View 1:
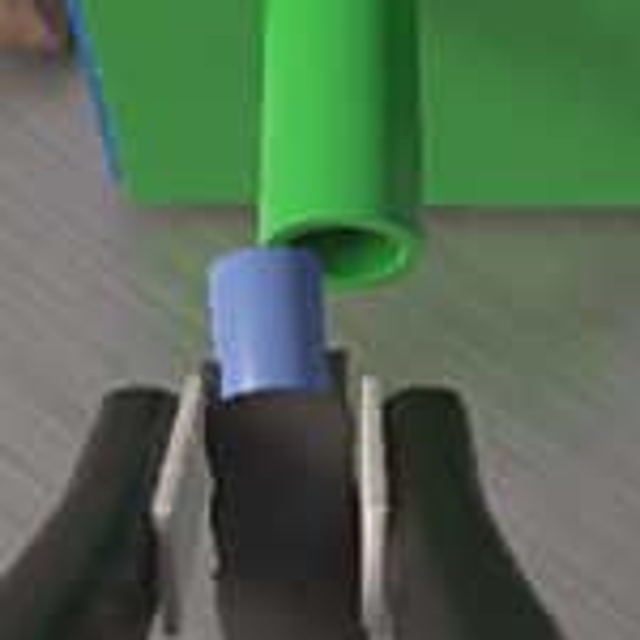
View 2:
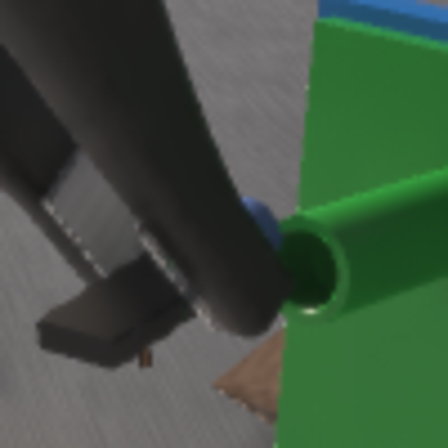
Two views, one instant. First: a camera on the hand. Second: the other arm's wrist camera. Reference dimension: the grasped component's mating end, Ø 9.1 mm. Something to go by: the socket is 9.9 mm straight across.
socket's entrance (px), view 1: (342, 256)
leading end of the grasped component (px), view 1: (265, 263)
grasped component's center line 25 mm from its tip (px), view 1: (291, 577)
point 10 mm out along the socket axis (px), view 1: (342, 366)
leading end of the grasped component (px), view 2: (252, 229)
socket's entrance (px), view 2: (303, 271)
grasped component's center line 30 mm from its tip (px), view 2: (105, 325)
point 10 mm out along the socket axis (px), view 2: (253, 288)
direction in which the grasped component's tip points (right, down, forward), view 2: [0.57, -0.43, 0.69]
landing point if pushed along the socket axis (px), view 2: (266, 225)
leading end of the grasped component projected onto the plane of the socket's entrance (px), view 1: (266, 231)
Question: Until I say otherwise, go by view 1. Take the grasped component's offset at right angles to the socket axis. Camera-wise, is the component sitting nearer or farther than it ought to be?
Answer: nearer
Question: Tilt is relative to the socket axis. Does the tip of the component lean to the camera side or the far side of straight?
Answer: It leans to the camera side, by 9°.
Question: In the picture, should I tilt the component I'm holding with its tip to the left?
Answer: No
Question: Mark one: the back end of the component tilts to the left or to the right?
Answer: right
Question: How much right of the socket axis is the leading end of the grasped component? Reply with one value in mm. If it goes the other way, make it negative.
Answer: -6.3
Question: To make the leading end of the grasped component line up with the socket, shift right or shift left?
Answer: right
